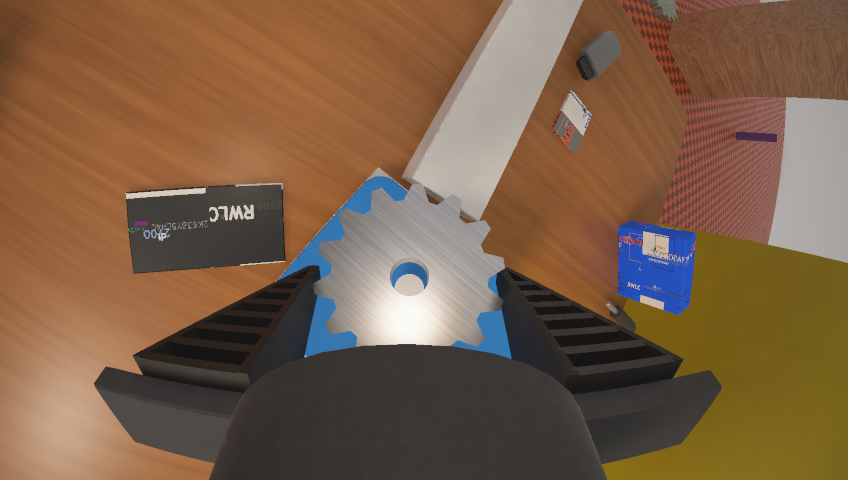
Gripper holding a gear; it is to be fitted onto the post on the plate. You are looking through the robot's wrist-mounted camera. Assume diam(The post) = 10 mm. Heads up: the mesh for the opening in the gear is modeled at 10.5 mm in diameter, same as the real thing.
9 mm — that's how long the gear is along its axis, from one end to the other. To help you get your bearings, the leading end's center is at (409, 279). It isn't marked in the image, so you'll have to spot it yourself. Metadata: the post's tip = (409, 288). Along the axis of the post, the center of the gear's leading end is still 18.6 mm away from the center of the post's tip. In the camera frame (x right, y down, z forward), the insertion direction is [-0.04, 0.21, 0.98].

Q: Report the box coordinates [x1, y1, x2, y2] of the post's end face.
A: [394, 274, 424, 303]
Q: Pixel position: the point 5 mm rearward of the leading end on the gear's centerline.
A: (409, 278)
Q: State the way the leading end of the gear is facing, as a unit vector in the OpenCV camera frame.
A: [-0.04, 0.21, 0.98]
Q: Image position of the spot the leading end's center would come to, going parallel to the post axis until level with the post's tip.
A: (409, 285)
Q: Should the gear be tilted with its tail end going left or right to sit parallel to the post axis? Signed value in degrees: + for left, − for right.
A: 0
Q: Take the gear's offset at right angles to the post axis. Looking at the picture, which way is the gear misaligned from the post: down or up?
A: Up
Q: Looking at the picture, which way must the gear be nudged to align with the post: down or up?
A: Down
